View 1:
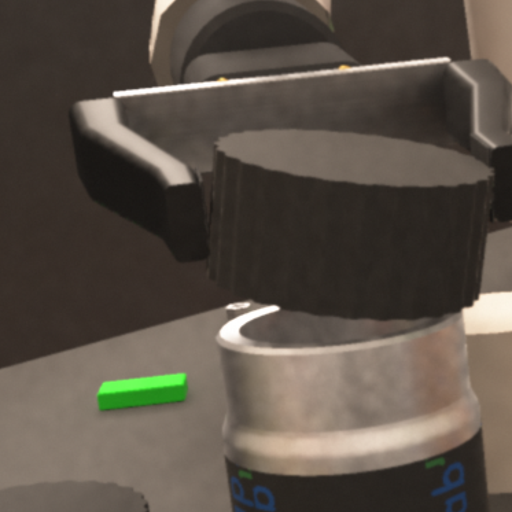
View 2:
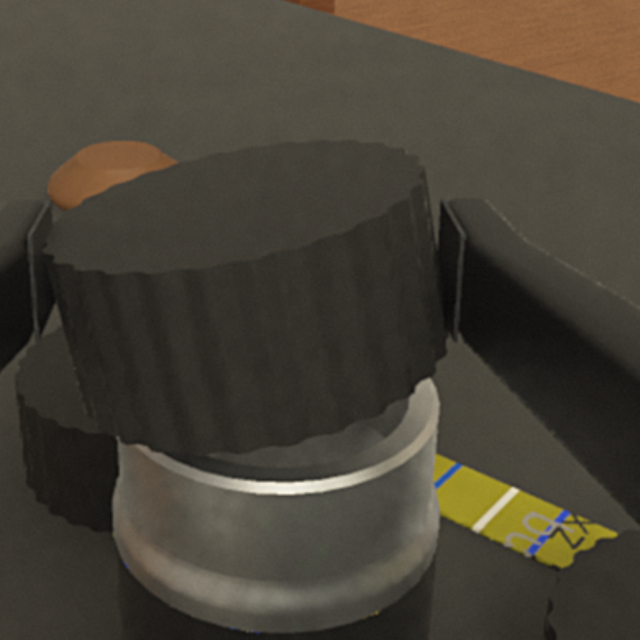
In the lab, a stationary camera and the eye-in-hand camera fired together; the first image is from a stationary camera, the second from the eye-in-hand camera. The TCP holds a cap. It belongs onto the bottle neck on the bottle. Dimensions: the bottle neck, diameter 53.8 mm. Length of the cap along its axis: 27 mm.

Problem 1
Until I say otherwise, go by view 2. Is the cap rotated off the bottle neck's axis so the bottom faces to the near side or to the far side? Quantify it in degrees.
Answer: Near side, 5°
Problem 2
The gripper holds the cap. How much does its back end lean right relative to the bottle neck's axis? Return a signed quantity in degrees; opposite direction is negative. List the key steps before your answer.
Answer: Bottom at [263, 357]
20 mm back along its center line: [239, 242]
If it were straight, that would be at [263, 245]
The difference has a component of 24.4 px left
At about 6.46 px/mm, that's 24.4 / 6.46 = 3.8 mm
Its back end leans asin(3.8 / 20) = 11° that way, so its bottom points right
Answer: -11
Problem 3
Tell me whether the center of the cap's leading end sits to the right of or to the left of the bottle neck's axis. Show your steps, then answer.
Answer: Bottom at [263, 357], bottle neck at [276, 387]
Gap along the axis ≈ 7.5 mm
Pushed straight on, it lands at [263, 396]
Its miss has a component of 13.0 px left
Scale that way ≈ 6.04 px/mm
Offset = 13.0 / 6.04 = 2.2 mm
Answer: Left
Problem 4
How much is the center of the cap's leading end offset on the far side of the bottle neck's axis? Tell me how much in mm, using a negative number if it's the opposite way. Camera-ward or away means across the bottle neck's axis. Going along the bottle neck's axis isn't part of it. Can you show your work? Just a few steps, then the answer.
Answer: View 2: bottom at [263, 357], bottle neck at [276, 387]
View 1: bottom at [344, 280], bottle neck at [339, 318]
Let g be the gap along the axis, d the offset away from view 2's camera, and s the offset to the right in view 2
s ≈ -2.2 mm
In view 2 it looks 4.8 mm out along the axis: 0.85 g + 0.53 d = 4.8
In view 1 it looks 8.0 mm out along the axis: 0.98 g - 0.21 d - 0.02 s = 8.0
Solving: g = 7.5 mm, d = -2.9 mm
Answer: -2.9
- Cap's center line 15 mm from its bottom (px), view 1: [350, 213]
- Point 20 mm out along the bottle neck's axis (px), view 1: [329, 227]
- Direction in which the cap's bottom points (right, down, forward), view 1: [-0.11, 0.94, 0.32]
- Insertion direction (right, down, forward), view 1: [0.09, 0.96, 0.27]
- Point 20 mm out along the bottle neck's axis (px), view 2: [277, 280]
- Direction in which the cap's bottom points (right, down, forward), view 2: [0.20, 0.93, 0.32]
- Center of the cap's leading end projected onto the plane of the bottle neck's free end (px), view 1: [348, 314]
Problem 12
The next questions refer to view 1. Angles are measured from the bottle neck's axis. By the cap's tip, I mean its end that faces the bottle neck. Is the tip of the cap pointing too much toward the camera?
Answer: No
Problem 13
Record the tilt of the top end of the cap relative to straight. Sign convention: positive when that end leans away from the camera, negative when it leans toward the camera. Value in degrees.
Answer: -4°
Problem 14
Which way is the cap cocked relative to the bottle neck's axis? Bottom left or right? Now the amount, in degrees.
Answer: Left, 11°
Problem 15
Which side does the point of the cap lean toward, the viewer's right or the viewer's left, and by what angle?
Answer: The viewer's left, 11°
